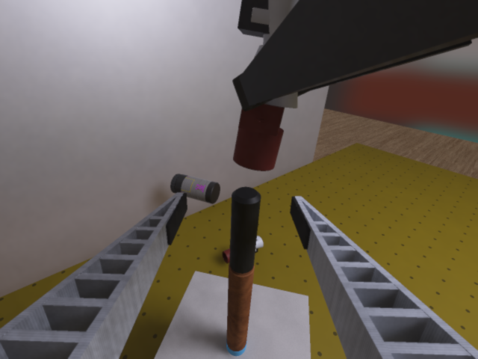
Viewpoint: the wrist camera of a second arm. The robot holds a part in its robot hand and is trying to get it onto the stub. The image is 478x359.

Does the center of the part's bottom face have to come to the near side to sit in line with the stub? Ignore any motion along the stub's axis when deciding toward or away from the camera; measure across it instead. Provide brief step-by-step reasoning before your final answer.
Leading end at (253, 162), stub at (246, 192)
Gap along the axis ≈ 15.6 mm
Pushed straight on, it lands at (251, 188)
Its miss has a component of 4.7 px to the far side
Scale that way ≈ 0.97 px/mm
Offset = 4.7 / 0.97 = 4.8 mm
So: yes
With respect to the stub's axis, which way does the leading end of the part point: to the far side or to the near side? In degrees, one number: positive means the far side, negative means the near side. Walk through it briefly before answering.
If it were straight, the part would be seen about 65° from end-on
It's seen about 71° from end-on
Its top leans 71 - 65 = 6° to the far side, so its leading end points to the near side
So: -6
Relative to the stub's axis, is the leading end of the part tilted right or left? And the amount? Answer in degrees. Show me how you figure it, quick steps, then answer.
Leading end at (253, 162)
50 mm back along its center line: (277, 56)
If it were straight, that would be at (262, 54)
The difference has a component of 15.5 px right
At about 2.35 px/mm, that's 15.5 / 2.35 = 6.6 mm
Its top leans asin(6.6 / 50) = 8° that way, so its leading end points left
So: left, 8°
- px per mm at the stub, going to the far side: 1.0
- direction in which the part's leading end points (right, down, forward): [-0.18, 0.90, 0.40]
